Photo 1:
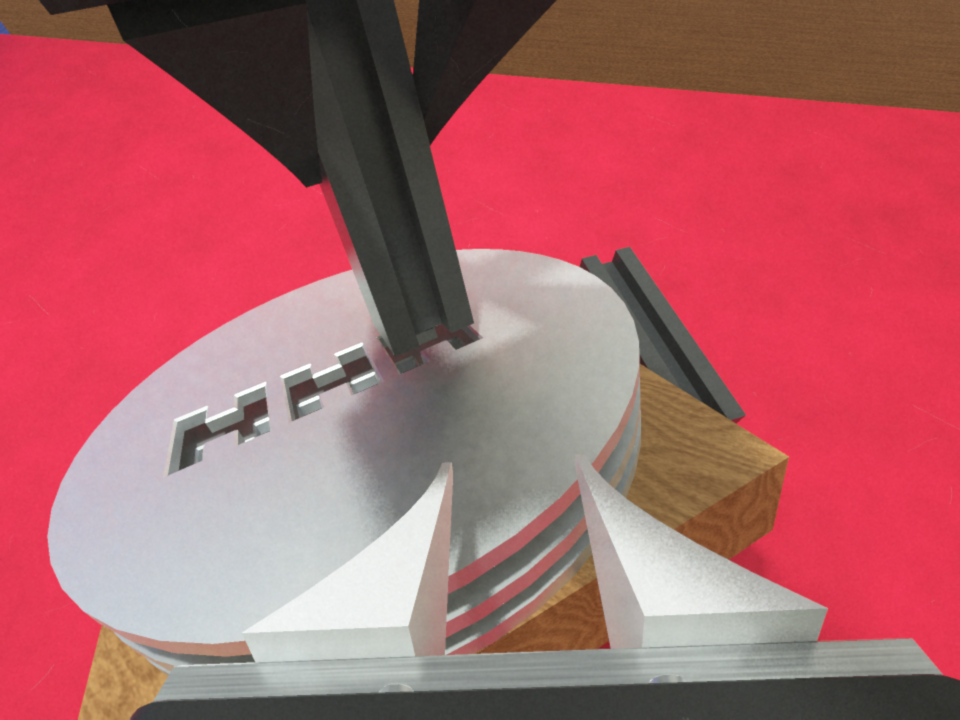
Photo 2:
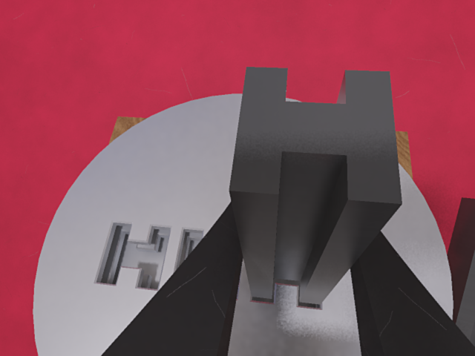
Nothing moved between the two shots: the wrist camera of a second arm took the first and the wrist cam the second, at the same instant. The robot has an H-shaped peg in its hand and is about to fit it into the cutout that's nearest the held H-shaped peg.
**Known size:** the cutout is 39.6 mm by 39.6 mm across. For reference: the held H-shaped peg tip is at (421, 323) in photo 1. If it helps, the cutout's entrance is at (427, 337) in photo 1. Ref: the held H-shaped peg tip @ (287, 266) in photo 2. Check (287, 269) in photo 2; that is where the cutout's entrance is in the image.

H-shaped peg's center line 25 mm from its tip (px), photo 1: (405, 275)
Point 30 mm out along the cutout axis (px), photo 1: (408, 281)
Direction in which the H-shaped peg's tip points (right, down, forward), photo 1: [0.21, 0.81, 0.55]
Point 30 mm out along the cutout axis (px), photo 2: (290, 256)
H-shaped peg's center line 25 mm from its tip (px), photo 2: (289, 254)
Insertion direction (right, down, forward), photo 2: [0.08, 0.47, 0.88]
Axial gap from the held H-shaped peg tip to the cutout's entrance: 8 mm
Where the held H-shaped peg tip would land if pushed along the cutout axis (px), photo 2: (286, 269)
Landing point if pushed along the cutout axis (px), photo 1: (426, 337)

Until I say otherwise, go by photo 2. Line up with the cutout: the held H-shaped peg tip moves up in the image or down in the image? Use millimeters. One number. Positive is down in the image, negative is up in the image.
0

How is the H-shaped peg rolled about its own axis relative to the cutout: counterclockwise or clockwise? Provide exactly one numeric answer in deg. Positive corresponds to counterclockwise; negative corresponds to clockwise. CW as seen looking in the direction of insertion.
0
